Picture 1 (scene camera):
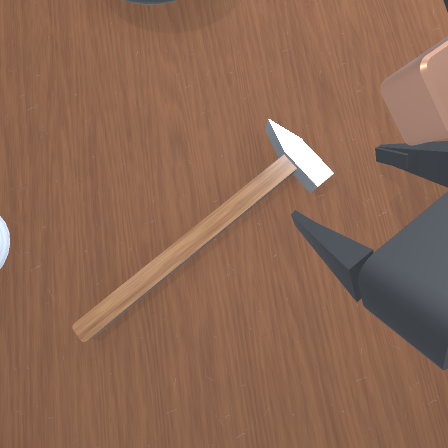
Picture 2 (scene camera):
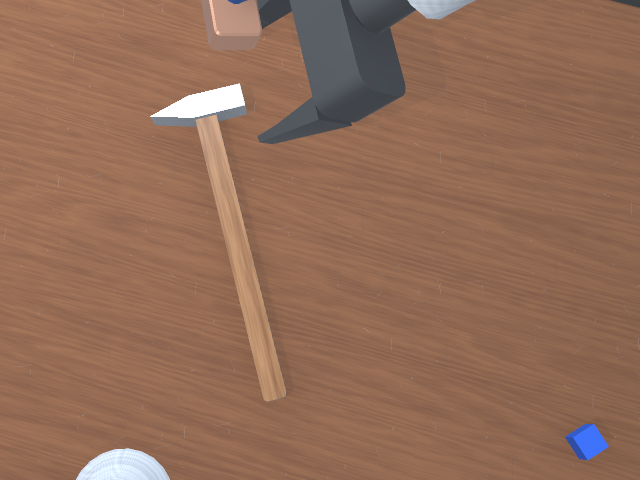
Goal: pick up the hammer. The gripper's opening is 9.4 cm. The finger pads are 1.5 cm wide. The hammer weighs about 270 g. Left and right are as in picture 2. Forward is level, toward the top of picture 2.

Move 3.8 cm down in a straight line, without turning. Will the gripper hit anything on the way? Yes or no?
Yes
